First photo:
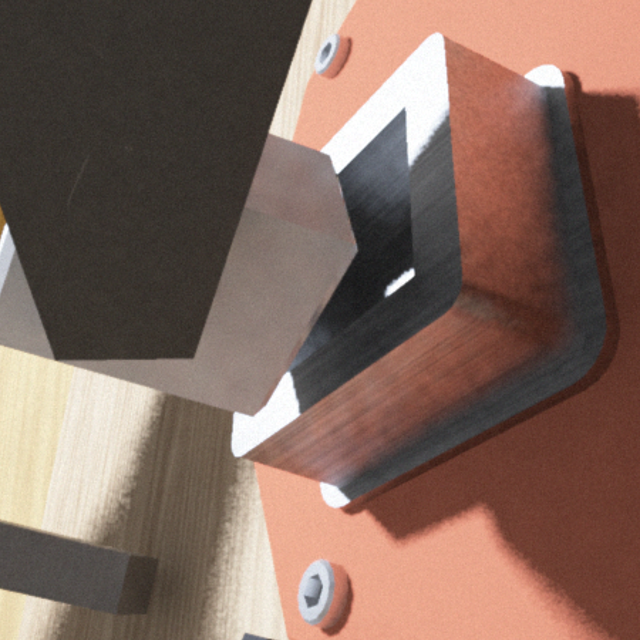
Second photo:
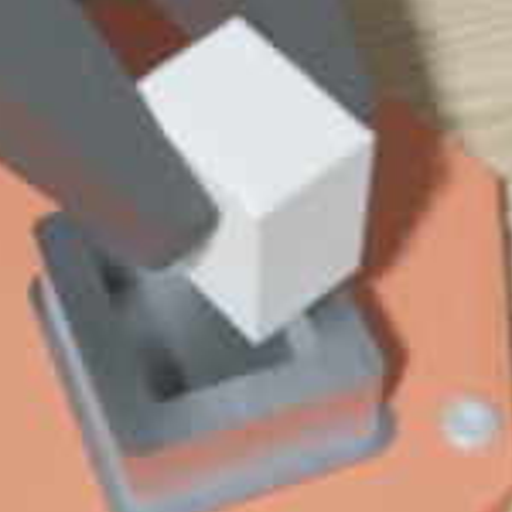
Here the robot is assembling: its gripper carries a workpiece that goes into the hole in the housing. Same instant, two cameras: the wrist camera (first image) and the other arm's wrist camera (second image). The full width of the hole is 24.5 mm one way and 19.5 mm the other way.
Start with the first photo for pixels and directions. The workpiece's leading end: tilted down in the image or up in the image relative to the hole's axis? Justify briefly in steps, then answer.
Leading end at (301, 288)
10 mm back along its center line: (199, 255)
If it were straight, that would be at (204, 250)
The difference has a component of 6.3 px down in the image
At about 11.37 px/mm, that's 6.3 / 11.37 = 0.6 mm
Its back end leans asin(0.6 / 10) = 3° that way, so its leading end points up in the image
Answer: Up
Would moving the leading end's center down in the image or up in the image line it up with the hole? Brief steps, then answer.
Leading end at (301, 288), hole at (330, 254)
Gap along the axis ≈ 3.7 mm
Pushed straight in, it lands at (335, 301)
Its miss has a component of 41.3 px down in the image
Scale that way ≈ 10.64 px/mm
Offset = 41.3 / 10.64 = 3.9 mm
Answer: Up
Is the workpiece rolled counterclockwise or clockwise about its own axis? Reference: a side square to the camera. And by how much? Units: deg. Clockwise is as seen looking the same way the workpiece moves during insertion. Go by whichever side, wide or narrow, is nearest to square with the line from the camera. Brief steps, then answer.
Across its leading end, its midline runs from (262, 359) to (346, 208)
Square to the camera, that would run from (271, 382) to (332, 193)
So it's rolled about 32° clockwise
Answer: 32 degrees clockwise
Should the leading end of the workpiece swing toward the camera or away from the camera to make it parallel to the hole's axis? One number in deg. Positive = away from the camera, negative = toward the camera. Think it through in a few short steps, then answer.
If it were straight, the workpiece would be seen about 65° from end-on
It's seen about 71° from end-on
Its back end leans 71 - 65 = 6° away from the camera, so its leading end points toward the camera
Answer: +6
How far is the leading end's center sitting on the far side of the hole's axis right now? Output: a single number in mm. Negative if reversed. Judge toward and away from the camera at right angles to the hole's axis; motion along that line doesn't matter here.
-4.6
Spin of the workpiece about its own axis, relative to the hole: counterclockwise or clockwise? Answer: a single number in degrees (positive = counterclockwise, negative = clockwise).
+20
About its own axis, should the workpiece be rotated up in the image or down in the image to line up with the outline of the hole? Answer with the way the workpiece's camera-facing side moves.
Down
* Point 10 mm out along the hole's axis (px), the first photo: (239, 218)
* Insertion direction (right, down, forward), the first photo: [0.89, 0.33, 0.31]
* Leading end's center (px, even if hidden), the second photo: (247, 251)
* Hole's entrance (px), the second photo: (201, 293)
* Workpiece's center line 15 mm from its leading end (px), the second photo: (247, 174)
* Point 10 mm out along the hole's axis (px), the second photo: (197, 237)
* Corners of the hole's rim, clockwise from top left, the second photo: (85, 239), (243, 191), (323, 350), (154, 405)
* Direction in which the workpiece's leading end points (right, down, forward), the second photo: [0.00, 0.36, 0.93]
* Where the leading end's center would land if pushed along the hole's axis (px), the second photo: (247, 271)
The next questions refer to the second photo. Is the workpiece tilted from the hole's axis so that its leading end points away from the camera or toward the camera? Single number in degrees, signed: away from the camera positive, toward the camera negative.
+7
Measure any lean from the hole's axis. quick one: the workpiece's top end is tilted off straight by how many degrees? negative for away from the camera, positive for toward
+7°
